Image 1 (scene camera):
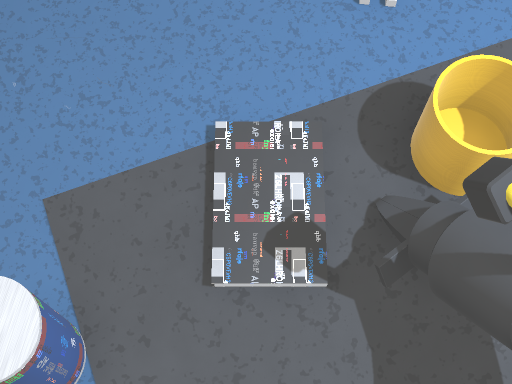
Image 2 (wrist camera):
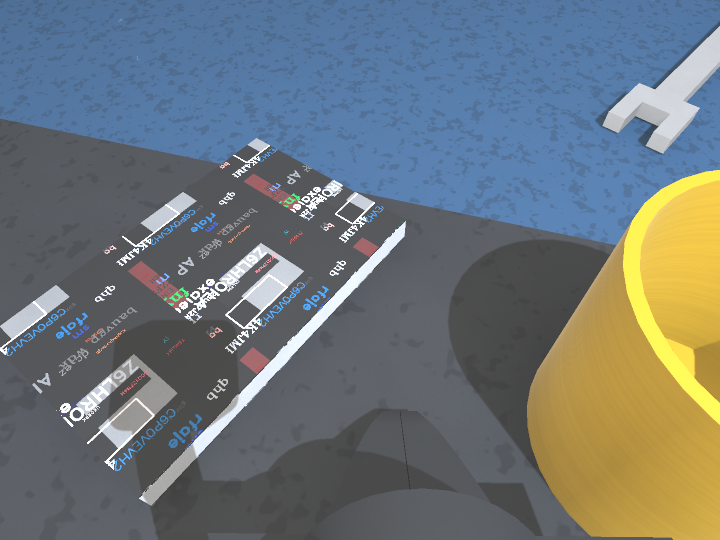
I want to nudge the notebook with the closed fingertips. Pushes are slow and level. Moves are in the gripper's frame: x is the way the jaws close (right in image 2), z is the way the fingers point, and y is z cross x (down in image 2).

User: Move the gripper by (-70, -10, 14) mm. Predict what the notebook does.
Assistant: It slides, and turns clockwise by about 15° (seen from above).

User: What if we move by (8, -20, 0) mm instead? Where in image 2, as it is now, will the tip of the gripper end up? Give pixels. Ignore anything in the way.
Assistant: (423, 363)

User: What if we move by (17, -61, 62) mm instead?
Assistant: (434, 205)

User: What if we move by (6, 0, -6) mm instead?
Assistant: (419, 426)
